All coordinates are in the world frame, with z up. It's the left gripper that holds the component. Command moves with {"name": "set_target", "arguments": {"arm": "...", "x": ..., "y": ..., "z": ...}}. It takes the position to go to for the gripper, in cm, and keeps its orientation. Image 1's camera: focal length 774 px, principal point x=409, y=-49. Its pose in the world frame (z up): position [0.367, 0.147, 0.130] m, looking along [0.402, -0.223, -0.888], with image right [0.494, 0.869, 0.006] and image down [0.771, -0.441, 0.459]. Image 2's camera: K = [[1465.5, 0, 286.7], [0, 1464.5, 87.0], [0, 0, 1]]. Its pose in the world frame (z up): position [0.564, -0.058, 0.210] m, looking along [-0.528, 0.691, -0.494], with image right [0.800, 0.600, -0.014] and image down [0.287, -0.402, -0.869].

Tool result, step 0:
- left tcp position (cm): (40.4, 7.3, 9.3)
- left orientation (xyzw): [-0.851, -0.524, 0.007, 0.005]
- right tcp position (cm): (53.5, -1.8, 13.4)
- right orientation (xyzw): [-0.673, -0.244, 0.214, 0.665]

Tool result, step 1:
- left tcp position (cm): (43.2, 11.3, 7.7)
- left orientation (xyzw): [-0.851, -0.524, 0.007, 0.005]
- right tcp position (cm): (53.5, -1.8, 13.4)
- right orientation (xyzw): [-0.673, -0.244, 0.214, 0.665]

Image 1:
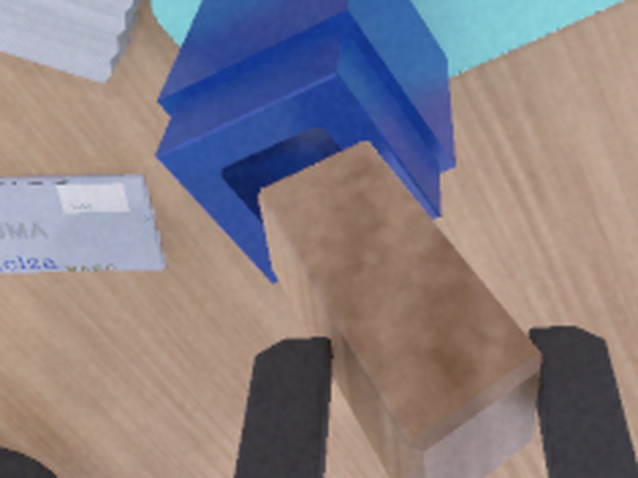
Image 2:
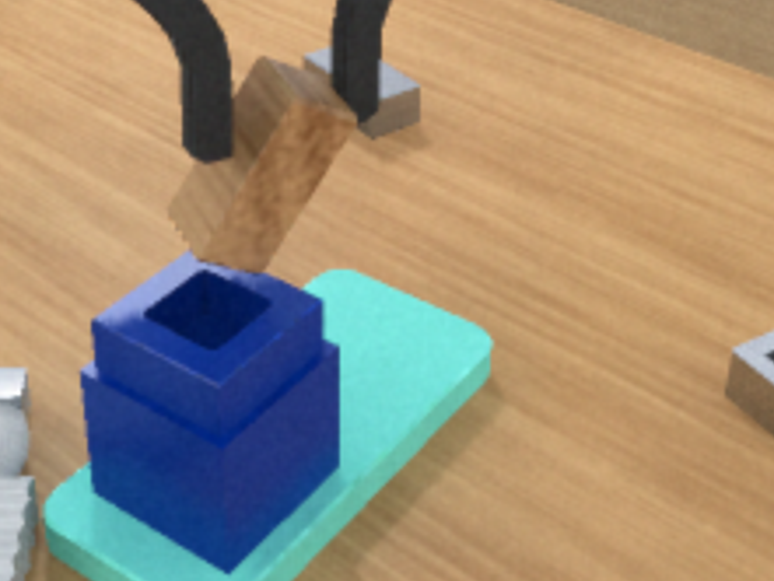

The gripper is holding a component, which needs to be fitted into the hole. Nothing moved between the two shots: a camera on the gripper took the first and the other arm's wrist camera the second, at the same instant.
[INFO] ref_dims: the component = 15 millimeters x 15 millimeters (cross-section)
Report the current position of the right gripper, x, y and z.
(53.5, -1.8, 13.4)

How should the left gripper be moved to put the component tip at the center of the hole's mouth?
{"name": "set_target", "arguments": {"arm": "left", "x": 43.6, "y": 10.7, "z": 6.9}}
